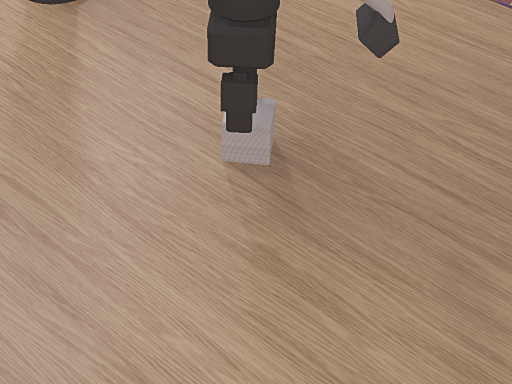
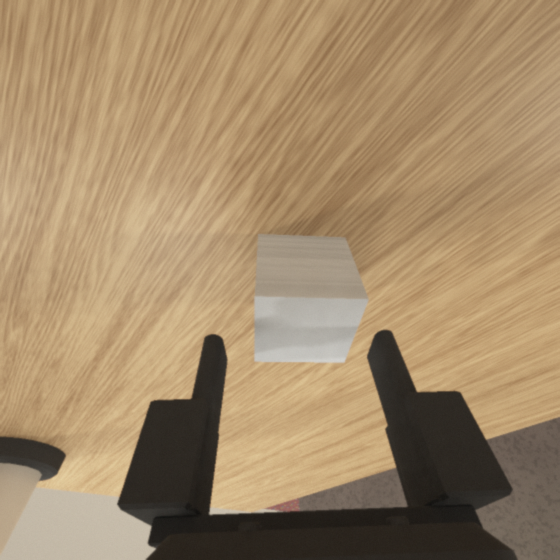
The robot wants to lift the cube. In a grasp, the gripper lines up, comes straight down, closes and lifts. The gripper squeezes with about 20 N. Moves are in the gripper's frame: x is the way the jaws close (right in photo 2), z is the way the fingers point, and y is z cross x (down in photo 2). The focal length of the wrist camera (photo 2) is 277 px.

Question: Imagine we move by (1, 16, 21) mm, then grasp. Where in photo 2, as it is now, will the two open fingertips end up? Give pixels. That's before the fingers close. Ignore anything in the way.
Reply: (236, 334) and (355, 331)

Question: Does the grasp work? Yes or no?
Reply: Yes
